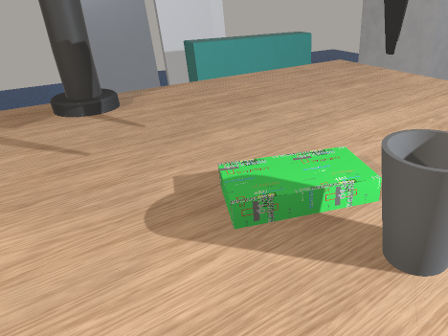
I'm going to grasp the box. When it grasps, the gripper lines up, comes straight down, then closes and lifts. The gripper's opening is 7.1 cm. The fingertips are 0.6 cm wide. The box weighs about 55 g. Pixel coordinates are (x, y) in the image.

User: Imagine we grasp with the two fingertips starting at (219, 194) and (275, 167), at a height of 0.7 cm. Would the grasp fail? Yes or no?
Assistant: Yes
